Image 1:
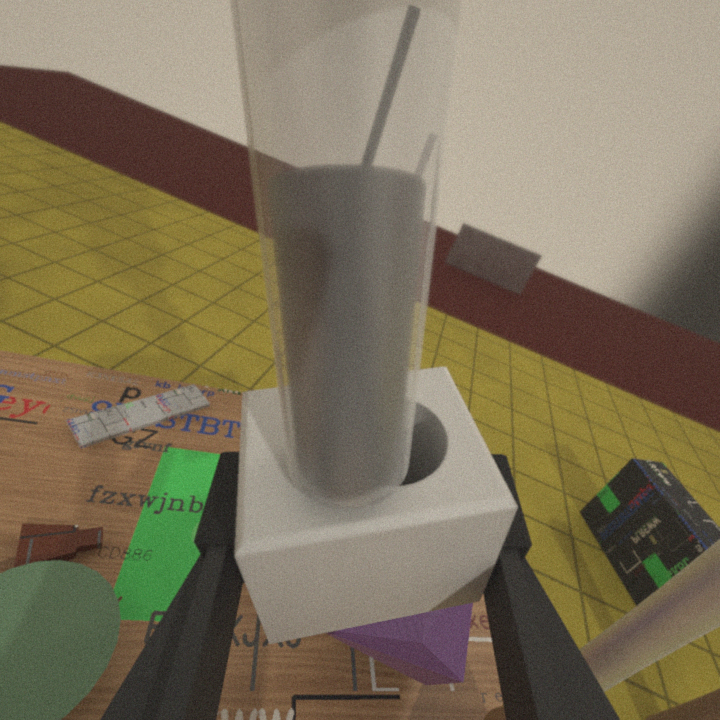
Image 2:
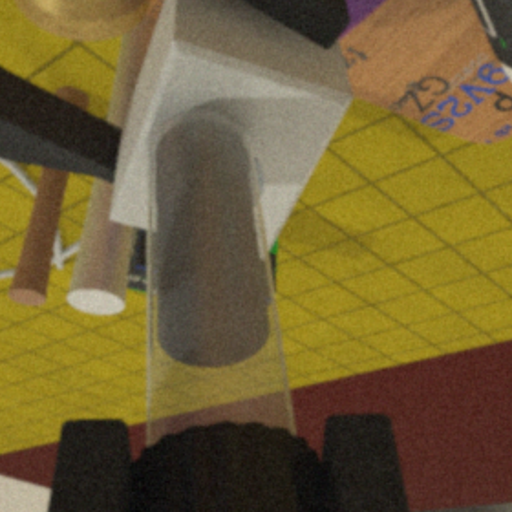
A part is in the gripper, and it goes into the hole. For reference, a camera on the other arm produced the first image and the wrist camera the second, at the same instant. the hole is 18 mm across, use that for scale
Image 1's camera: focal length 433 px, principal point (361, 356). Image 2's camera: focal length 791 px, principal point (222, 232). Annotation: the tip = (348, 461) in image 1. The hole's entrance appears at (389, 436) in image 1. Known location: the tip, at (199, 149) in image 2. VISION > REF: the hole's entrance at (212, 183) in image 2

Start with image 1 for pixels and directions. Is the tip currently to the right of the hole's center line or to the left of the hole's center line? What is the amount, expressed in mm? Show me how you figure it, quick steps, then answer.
Tip at (348, 461), hole at (389, 436)
Gap along the axis ≈ 1.6 mm
Pushed straight in, it lands at (348, 468)
Its miss has a component of 40.3 px to the left
Scale that way ≈ 6.67 px/mm
Offset = 40.3 / 6.67 = 6.0 mm
So: Left, 6.0 mm

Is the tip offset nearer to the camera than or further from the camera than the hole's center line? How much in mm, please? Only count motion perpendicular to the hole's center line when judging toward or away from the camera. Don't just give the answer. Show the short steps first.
Image 1: tip at (348, 461), hole at (389, 436)
Image 2: tip at (199, 149), hole at (212, 183)
Let g be the gap along the axis, d the offset away from image 1's camera, and s the offset to the right in image 1
s ≈ -6.0 mm
In image 1 it looks -3.9 mm out along the axis: 0.65 g + 0.76 d + 0.05 s = -3.9
In image 2 it looks -2.0 mm across the axis (right is positive): 0.85 d - 0.52 s = -2.0
Solving: g = 1.5 mm, d = -6.0 mm
So: Nearer, 6.0 mm

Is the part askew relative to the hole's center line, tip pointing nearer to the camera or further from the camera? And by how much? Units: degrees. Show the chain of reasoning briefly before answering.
Tip at (348, 461)
30 mm back along its center line: (347, 262)
If it were straight, that would be at (340, 272)
The difference has a component of 10.8 px further from the camera
At about 4.73 px/mm, that's 10.8 / 4.73 = 2.3 mm
Its back end leans asin(2.3 / 30) = 4° that way, so its tip points nearer to the camera
So: Nearer, 4°

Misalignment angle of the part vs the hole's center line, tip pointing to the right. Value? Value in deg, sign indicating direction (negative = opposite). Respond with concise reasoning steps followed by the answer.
Tip at (348, 461)
30 mm back along its center line: (347, 262)
If it were straight, that would be at (340, 272)
The difference has a component of 5.4 px to the right
At about 9.93 px/mm, that's 5.4 / 9.93 = 0.5 mm
Its back end leans asin(0.5 / 30) = 1° that way, so its tip points to the left
So: -1
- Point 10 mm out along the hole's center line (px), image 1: (391, 389)
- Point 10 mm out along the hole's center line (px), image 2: (212, 221)
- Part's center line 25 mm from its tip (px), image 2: (208, 260)
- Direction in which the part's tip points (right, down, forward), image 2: [-0.07, -0.70, 0.71]
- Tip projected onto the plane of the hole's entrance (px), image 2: (199, 143)

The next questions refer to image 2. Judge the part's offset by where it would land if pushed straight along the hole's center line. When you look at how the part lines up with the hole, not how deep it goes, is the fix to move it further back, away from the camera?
Yes
